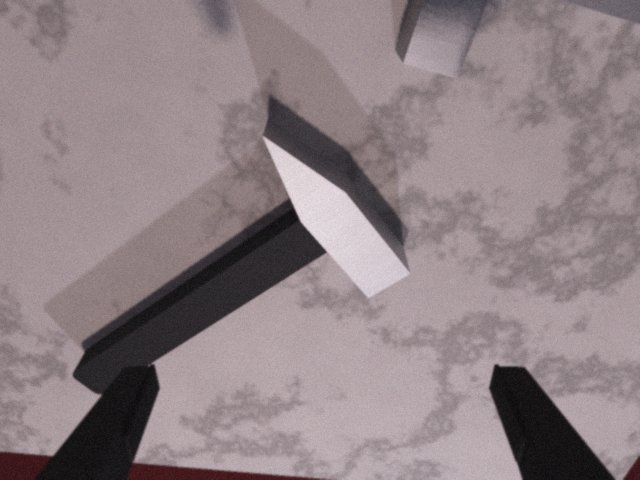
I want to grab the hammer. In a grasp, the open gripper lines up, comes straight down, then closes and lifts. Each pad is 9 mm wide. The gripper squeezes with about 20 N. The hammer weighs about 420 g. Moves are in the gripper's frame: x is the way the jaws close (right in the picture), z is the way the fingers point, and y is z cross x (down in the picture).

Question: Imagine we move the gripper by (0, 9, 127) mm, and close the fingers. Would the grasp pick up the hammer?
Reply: Yes
